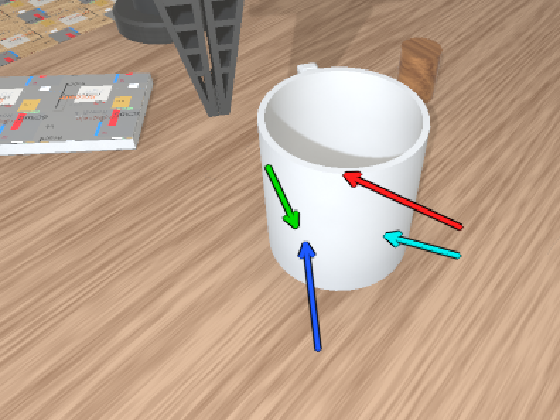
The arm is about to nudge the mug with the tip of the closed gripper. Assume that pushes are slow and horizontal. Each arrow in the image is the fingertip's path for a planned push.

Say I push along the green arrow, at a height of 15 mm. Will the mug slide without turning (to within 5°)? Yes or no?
No

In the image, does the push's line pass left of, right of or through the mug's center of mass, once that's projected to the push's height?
Left of it

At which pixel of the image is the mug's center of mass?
(337, 181)

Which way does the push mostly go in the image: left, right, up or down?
down

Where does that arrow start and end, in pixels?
From (268, 167) to (295, 225)
